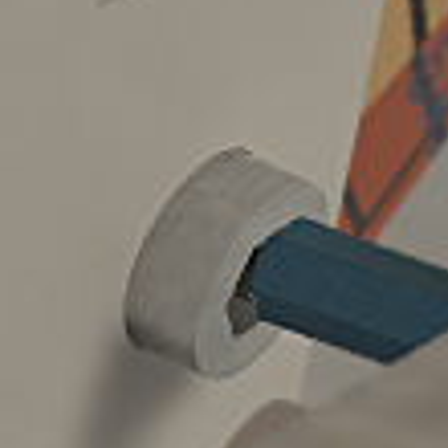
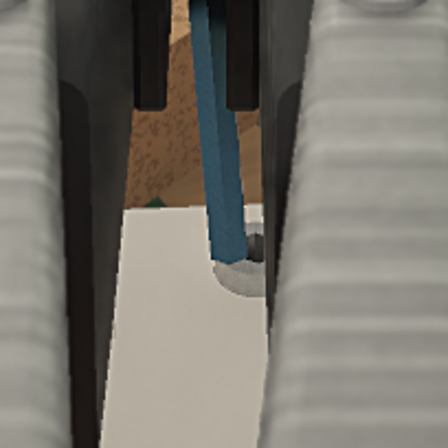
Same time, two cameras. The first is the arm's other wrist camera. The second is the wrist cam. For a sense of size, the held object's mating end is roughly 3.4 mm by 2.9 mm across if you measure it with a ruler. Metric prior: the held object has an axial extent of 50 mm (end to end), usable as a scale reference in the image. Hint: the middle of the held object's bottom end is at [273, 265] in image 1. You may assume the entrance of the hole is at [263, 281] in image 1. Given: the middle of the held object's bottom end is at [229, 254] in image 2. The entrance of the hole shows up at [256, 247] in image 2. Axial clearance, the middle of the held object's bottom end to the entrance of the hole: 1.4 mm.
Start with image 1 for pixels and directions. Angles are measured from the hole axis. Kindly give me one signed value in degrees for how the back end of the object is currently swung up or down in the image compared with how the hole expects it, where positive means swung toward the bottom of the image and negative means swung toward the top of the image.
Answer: -5°
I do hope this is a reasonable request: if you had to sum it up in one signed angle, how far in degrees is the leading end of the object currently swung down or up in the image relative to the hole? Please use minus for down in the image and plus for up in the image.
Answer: -5°
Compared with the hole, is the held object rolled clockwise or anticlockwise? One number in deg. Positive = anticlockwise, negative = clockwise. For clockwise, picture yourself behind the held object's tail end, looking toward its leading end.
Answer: -4
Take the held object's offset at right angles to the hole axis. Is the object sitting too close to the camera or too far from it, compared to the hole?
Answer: Too close
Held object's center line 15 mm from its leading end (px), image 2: [215, 96]
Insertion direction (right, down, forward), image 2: [-0.01, 0.89, 0.46]
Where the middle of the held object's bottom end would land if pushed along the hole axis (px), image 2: [229, 267]
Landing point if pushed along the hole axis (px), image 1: [231, 246]
